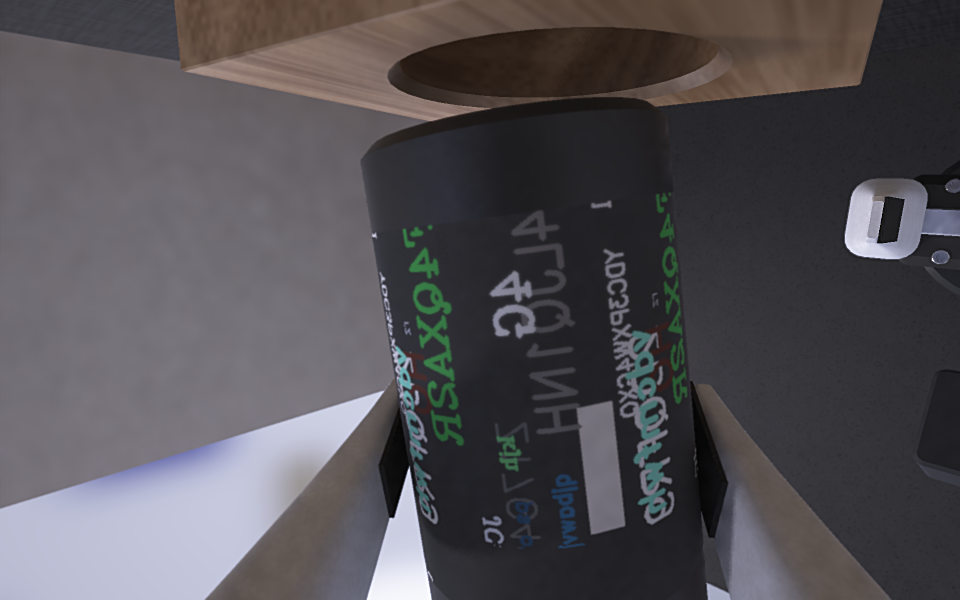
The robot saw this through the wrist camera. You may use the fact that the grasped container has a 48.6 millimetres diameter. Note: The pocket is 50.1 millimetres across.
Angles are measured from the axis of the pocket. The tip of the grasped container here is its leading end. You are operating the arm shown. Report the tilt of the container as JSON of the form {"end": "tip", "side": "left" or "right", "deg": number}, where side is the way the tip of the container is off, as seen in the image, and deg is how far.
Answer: {"end": "tip", "side": "left", "deg": 7}
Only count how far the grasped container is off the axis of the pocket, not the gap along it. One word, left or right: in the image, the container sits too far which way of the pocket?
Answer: left
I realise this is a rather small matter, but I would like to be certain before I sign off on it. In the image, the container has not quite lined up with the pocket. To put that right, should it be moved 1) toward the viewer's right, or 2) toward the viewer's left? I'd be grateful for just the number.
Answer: 1
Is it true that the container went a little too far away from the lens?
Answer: No
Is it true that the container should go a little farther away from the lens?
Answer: Yes
